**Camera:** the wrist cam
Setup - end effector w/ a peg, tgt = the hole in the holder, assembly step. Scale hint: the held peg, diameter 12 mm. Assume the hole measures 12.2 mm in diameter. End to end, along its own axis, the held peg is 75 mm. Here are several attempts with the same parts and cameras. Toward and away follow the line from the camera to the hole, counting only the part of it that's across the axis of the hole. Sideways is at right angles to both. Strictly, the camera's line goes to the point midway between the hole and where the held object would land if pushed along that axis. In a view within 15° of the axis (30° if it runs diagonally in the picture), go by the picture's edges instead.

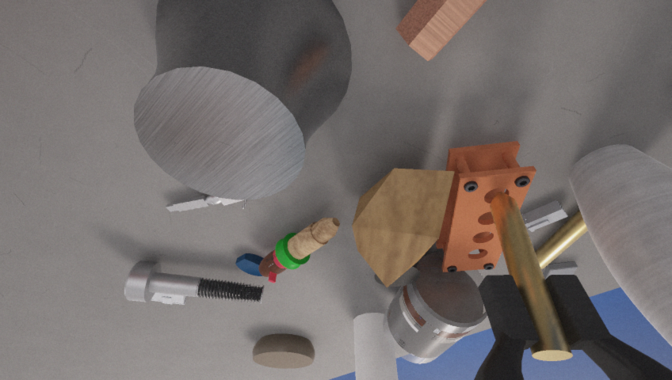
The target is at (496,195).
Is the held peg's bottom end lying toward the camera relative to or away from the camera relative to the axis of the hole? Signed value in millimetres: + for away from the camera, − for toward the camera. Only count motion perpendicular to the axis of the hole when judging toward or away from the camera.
-1
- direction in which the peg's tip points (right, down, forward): [0.12, -0.73, 0.68]

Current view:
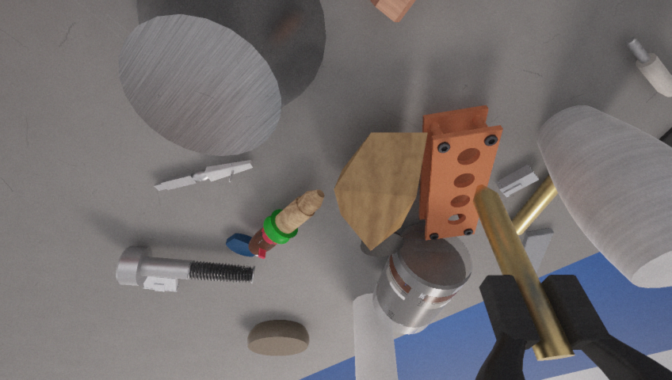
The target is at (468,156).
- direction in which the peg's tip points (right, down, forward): [-0.08, -0.80, 0.59]

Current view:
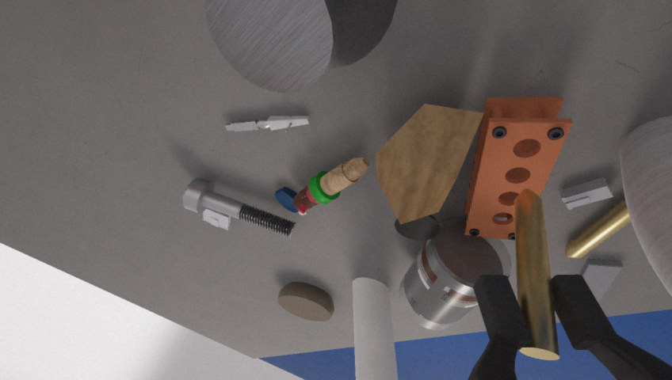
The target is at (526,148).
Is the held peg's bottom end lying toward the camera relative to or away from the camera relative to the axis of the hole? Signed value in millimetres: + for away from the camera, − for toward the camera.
11
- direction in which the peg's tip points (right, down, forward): [0.30, -0.76, 0.58]

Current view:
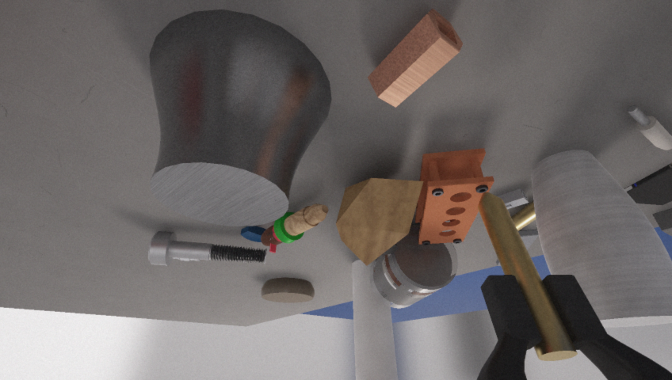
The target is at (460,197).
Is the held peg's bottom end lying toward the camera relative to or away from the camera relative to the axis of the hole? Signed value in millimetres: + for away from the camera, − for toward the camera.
-20
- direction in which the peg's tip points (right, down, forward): [0.00, -0.72, 0.69]

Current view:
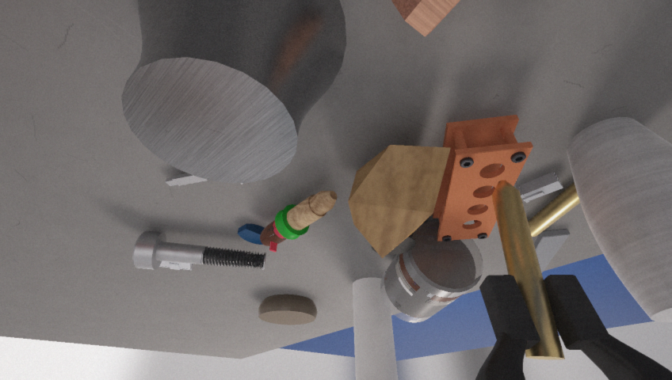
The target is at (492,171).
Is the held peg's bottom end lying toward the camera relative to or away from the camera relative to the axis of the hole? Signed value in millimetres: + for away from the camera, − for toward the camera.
-3
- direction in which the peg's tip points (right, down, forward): [0.08, -0.85, 0.53]

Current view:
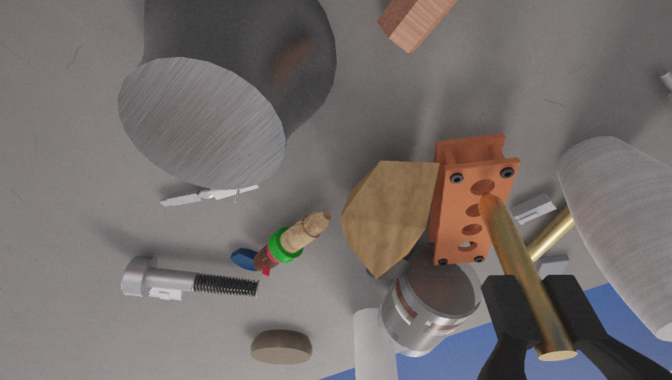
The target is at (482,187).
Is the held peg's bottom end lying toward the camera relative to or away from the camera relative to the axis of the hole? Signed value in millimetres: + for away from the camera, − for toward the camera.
0
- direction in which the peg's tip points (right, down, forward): [0.00, -0.72, 0.69]
